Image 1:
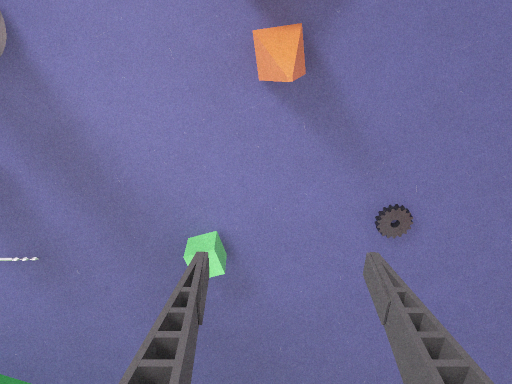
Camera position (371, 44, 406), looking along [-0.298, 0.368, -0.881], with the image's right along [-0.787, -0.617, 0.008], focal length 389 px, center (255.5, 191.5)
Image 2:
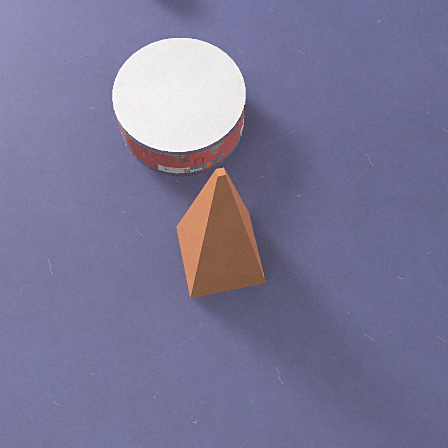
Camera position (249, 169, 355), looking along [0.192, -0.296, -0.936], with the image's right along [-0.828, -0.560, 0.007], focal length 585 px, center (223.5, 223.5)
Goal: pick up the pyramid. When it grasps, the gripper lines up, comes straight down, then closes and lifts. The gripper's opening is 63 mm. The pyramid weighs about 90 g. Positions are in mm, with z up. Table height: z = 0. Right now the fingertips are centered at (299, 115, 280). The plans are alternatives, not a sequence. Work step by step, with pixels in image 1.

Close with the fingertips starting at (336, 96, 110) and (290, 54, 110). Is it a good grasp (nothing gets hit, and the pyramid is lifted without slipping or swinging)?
Open fingertips: (246, 78) and (331, 71)
Their height above the table: 110 mm
Way in: clear.
The fingers overlap it by 11 mm from their tips.
Width at the pads: 7 mm
Once gripped, the pads press on it about 10° from head-on.
Weight: about 90 g
Center of mass: (281, 58), 0 mm horizontally from the middle of where it's gripped
The pads can hold that.
Answer: Yes

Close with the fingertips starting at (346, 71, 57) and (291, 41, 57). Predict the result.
Open fingertips: (256, 32) and (329, 46)
Their height above the table: 57 mm
Way in: clear.
The fingers overlap it by 8 mm from their tips.
They only catch its edge, so the first finger pushes it aside.
Answer: A finger catches its edge, and pushes it aside.

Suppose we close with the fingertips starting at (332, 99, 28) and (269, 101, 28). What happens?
Open fingertips: (249, 64) and (299, 106)
Their height above the table: 28 mm
Way in: clear.
The fingers overlap it by 31 mm from their tips.
They only catch its edge, so the first finger pushes it aside.
Answer: A finger catches its edge, and pushes it aside.

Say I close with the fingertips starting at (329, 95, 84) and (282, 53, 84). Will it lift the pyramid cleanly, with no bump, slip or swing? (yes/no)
Open fingertips: (254, 75) and (333, 69)
Their height above the table: 84 mm
Way in: clear.
The fingers overlap it by 36 mm from their tips.
Width at the pads: 17 mm
Once gripped, the pads press on it about 10° from head-on.
Weight: about 90 g
Center of mass: (281, 58), 3 mm horizontally from the middle of where it's gripped
The pads can hold that.
Answer: yes
